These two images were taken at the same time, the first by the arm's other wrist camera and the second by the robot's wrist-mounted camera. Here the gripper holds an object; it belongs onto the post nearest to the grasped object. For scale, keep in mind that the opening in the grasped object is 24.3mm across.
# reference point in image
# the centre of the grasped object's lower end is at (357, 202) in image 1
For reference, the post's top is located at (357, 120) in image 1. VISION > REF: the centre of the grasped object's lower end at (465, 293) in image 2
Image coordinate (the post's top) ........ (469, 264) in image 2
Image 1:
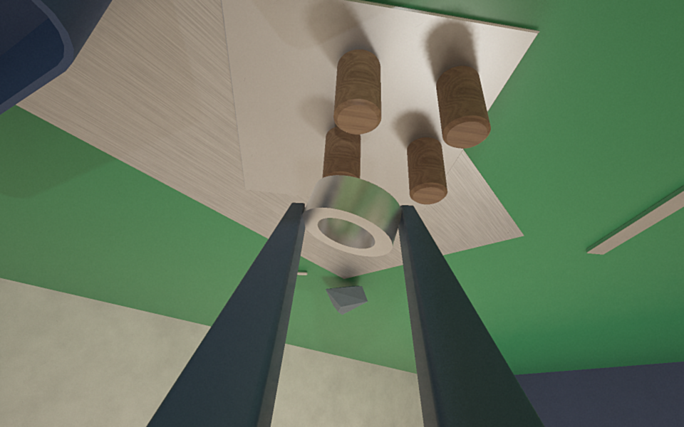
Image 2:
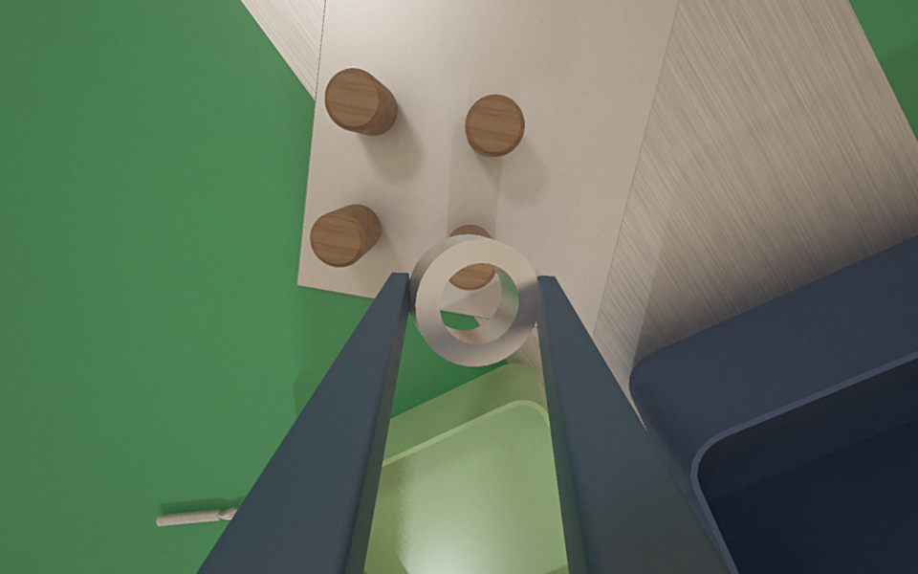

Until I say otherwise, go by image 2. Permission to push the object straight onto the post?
No. Tilt the object's back end 16 degrees left and 3 degrees down in the image, pivoting on its leading end. Shift the object 0.9 mm right. Then push it straight on.
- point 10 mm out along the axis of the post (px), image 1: (357, 136)
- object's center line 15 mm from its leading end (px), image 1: (346, 233)
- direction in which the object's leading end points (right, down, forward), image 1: [0.32, -0.84, 0.44]
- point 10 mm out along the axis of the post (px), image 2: (469, 269)
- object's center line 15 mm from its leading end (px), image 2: (479, 304)
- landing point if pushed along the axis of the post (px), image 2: (467, 264)
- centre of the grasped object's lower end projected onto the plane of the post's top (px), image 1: (359, 120)
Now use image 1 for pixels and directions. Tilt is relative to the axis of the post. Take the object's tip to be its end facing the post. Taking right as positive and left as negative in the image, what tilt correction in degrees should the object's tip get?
-16°
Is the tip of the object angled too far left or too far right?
Too far right
